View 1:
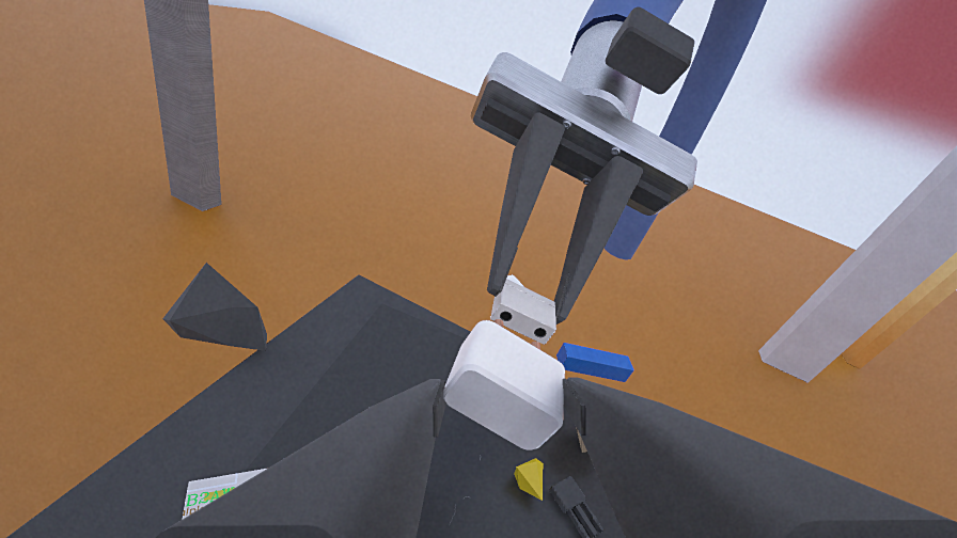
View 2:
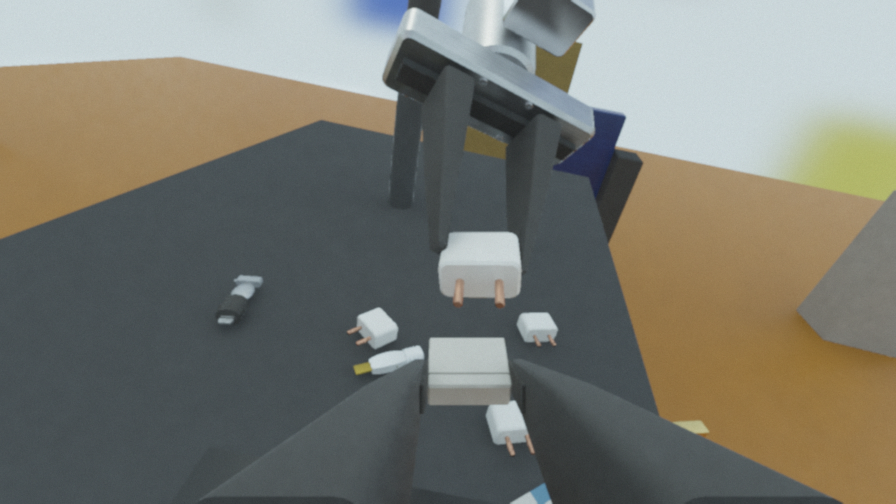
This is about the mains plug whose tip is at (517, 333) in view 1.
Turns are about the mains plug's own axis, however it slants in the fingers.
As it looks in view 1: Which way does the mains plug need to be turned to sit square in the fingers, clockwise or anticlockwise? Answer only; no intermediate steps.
anticlockwise
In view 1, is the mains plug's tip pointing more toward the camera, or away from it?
away
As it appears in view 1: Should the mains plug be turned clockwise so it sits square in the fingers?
no
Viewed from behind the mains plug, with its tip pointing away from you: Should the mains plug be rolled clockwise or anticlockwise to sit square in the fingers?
anticlockwise
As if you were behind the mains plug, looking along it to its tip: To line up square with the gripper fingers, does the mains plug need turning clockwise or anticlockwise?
anticlockwise
